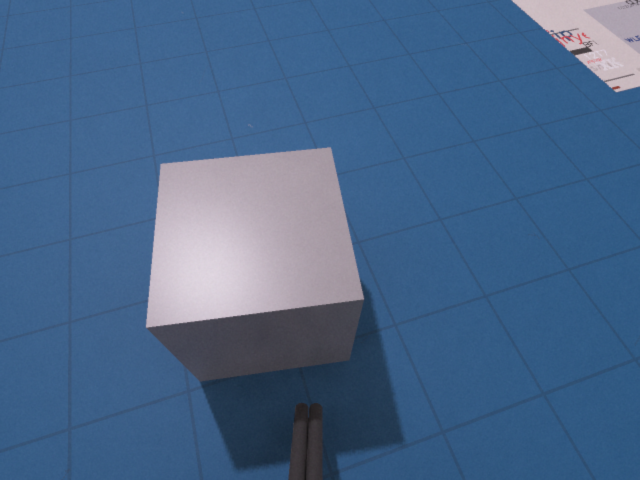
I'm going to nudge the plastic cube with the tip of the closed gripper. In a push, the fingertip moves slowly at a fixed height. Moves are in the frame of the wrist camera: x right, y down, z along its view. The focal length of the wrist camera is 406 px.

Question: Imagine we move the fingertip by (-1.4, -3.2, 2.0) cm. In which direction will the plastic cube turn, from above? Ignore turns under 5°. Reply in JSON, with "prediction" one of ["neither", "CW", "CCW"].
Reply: {"prediction": "neither"}

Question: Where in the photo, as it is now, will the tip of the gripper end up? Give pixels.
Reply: (275, 318)

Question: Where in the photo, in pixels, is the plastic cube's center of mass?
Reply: (262, 269)

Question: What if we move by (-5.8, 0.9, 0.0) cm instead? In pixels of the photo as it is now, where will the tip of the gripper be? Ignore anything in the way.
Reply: (146, 446)
